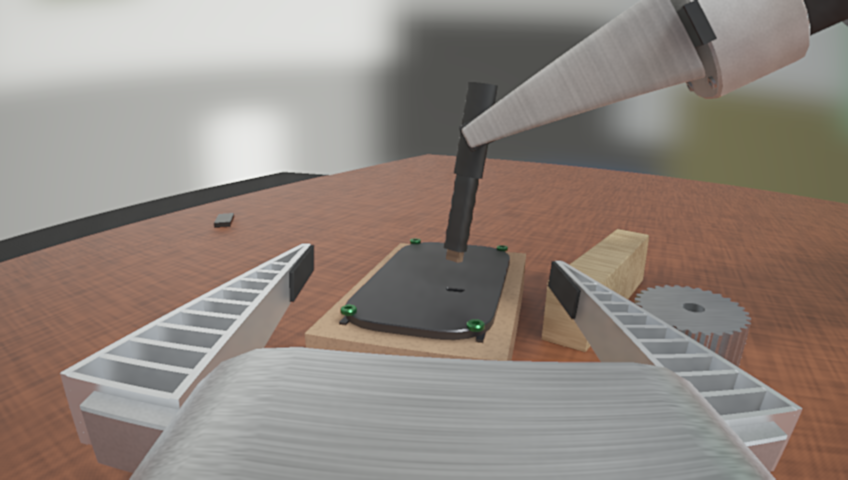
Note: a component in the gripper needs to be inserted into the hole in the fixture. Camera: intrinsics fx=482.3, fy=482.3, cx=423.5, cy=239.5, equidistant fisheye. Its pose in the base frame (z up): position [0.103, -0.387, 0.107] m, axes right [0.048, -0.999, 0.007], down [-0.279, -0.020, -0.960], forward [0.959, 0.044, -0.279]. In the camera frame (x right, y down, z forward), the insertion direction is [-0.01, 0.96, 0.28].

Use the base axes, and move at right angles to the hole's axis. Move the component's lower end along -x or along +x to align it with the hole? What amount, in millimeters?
-x, 2 mm
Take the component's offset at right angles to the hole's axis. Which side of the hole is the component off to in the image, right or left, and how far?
Left, 1 mm
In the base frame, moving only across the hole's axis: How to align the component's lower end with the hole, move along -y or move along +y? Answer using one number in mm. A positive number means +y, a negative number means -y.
-1
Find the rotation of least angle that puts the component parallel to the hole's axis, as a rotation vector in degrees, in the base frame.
[-8, -4, 0]
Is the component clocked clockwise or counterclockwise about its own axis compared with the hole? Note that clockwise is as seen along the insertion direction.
Clockwise
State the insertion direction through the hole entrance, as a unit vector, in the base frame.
[0.00, 0.00, -1.00]
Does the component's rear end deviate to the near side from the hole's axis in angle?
No
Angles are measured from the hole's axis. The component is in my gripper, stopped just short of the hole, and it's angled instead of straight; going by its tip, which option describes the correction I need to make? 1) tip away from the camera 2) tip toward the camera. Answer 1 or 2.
1
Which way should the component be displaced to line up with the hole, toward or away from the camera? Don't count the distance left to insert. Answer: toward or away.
toward
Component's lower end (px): [453, 260]
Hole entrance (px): [455, 289]
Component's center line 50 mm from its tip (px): [472, 145]
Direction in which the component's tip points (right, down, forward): [-0.16, 0.96, 0.22]
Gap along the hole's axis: 13 mm
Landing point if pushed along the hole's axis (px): [452, 287]
